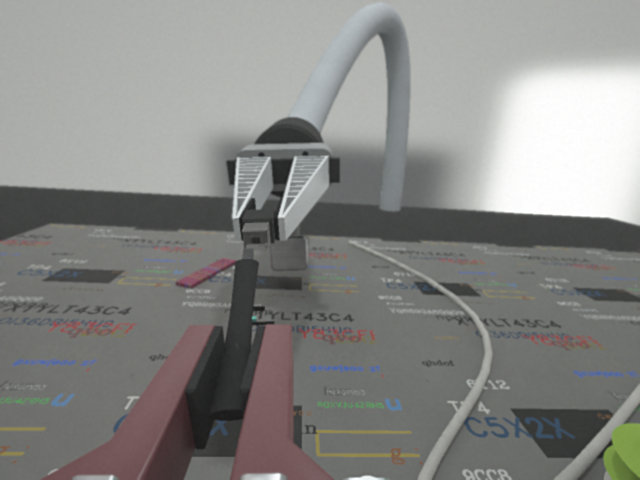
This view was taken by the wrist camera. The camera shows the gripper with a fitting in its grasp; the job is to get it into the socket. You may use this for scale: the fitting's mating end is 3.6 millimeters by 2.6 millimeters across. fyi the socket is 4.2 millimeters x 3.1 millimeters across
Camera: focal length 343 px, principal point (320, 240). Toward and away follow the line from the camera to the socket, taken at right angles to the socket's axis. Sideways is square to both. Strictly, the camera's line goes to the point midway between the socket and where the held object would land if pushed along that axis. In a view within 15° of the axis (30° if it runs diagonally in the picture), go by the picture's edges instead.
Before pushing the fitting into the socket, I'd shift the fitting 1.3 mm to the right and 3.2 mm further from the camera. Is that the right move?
Not yet. Swing the fitting's rear end 6° to the left and 3° nearer to the camera, pivoting on its leading end. Turn it 6° anticlockwise, as seen from its rear end. Then make that move, and guide it straight in.

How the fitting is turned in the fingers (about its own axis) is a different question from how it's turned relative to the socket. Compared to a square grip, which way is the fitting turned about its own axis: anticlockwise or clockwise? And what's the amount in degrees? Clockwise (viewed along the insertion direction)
Hard to tell from this view: probably between 14° clockwise and 17° anticlockwise. I'd look again from closer, or from another side.

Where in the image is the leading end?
(248, 251)

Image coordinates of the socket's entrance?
(255, 241)

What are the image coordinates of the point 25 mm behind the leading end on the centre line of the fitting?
(243, 292)

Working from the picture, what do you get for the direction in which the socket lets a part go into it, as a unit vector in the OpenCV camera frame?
[-0.04, -0.41, 0.91]

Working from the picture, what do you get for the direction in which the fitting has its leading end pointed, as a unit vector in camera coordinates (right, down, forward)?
[-0.12, -0.49, 0.86]

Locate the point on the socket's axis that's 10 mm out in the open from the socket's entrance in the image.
(252, 251)

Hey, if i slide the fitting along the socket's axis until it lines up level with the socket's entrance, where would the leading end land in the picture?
(254, 233)
